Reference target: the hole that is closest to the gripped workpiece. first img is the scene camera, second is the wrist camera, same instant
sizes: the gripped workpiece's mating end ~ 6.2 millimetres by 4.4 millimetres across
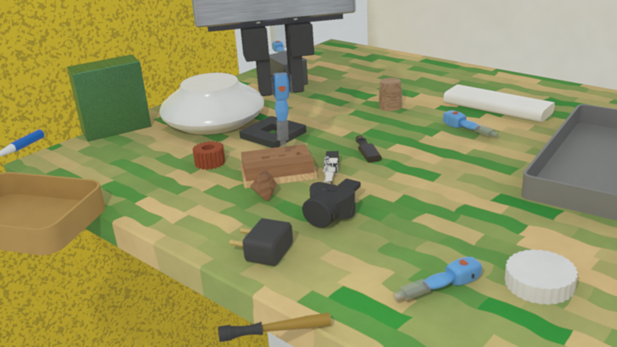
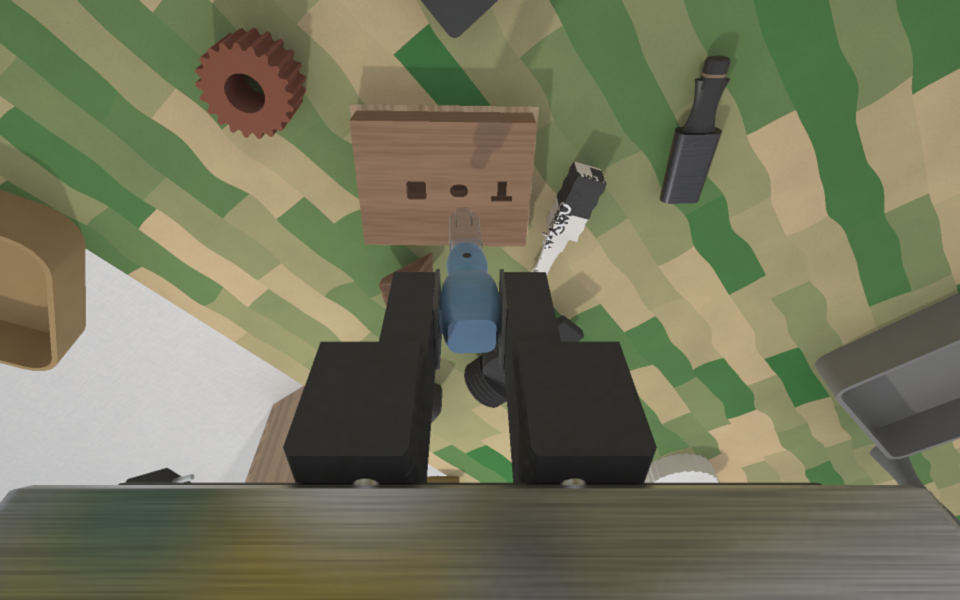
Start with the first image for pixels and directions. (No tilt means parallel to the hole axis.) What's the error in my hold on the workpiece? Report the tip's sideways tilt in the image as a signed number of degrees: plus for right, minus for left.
-2.8°
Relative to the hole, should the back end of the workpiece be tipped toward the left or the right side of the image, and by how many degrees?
Toward the left side, 2.8 degrees
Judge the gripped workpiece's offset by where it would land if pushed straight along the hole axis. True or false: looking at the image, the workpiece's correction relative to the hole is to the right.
False
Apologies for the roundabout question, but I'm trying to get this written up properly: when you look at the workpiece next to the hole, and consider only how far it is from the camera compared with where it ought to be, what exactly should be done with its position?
Move it farther from the camera
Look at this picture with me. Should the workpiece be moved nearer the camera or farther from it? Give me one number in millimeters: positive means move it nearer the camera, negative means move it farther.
-3 mm
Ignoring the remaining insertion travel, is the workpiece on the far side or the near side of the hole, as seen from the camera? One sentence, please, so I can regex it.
It is on the near side.
